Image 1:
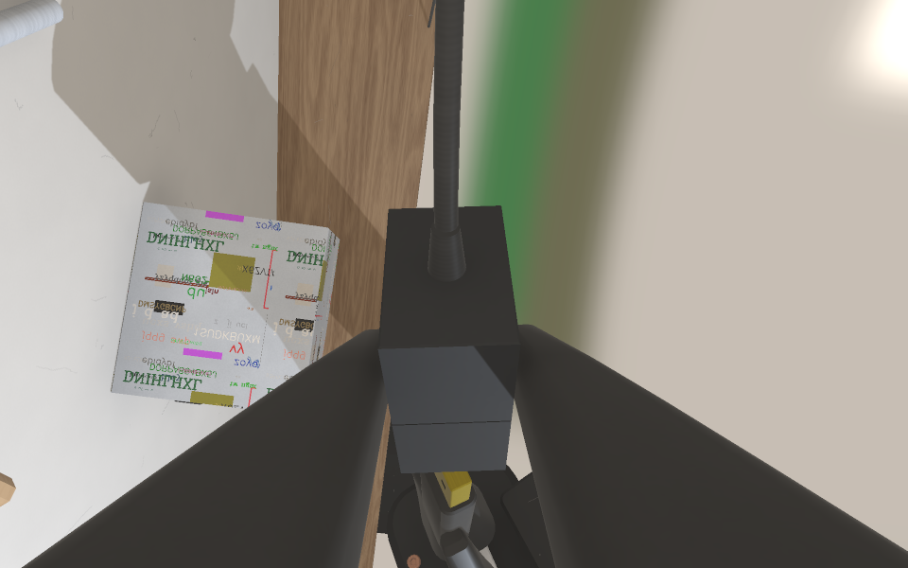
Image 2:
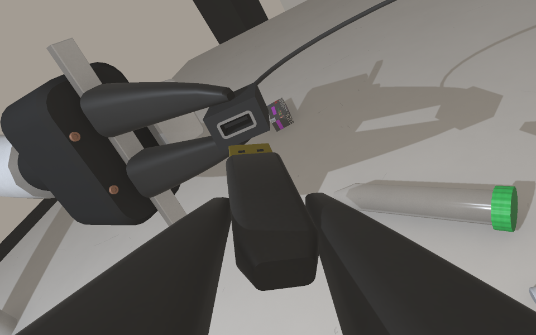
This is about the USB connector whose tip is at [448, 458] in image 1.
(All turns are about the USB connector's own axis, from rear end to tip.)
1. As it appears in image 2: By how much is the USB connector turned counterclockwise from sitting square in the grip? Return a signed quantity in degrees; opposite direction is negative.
-2
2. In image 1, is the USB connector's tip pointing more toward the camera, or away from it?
Toward
